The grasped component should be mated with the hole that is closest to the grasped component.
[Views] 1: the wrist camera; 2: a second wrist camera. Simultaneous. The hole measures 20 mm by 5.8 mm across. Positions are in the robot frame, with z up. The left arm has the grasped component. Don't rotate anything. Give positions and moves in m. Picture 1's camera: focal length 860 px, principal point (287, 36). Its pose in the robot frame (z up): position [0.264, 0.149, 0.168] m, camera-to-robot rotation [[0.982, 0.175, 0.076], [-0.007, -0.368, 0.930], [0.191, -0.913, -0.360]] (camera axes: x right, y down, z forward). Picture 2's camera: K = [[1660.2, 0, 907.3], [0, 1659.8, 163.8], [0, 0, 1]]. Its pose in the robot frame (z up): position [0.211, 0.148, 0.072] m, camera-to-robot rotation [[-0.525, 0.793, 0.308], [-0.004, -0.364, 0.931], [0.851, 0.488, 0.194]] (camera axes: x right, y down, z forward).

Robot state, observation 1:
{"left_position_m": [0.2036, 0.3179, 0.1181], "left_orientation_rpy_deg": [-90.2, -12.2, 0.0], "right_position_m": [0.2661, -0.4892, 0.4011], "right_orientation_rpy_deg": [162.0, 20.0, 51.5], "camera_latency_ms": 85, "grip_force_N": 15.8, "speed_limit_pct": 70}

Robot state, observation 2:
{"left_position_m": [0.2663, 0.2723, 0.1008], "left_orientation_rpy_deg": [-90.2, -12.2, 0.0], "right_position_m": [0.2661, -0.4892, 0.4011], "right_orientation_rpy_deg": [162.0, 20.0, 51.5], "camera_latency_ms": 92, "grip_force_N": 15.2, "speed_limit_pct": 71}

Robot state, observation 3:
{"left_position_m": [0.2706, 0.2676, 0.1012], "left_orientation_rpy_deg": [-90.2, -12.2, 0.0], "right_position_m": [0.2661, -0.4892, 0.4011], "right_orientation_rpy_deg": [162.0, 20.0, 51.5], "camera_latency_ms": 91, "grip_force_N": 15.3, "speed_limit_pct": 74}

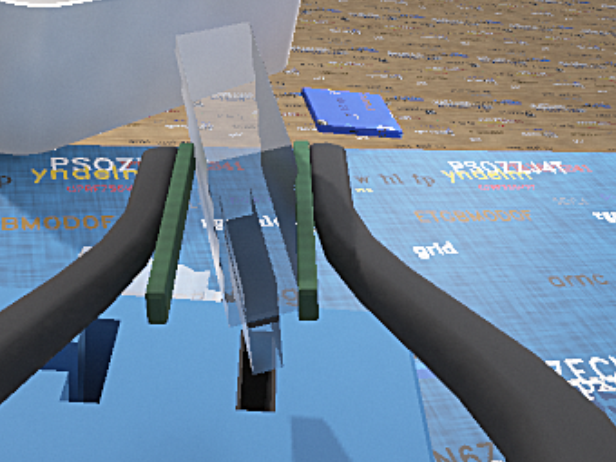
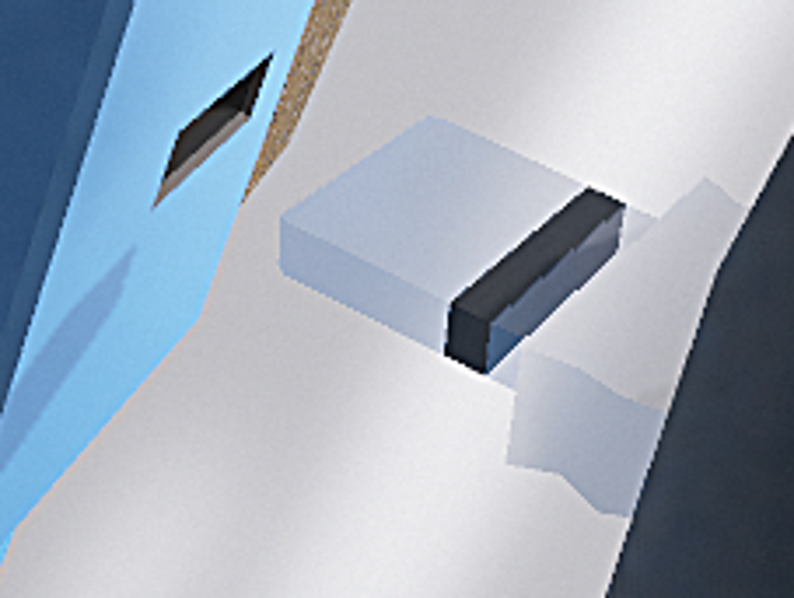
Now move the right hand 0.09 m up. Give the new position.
[0.2661, -0.4892, 0.4911]
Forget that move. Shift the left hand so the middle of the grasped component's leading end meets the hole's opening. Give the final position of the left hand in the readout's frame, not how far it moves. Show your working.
Now at [0.2706, 0.2676, 0.1012]
Move by [0.0024, 0.0027, -0.0126]
x: 0.2706 + 0.0024 = 0.2730
y: 0.2676 + 0.0027 = 0.2703
z: 0.1012 - 0.0126 = 0.0886
Final answer: [0.2730, 0.2703, 0.0886]
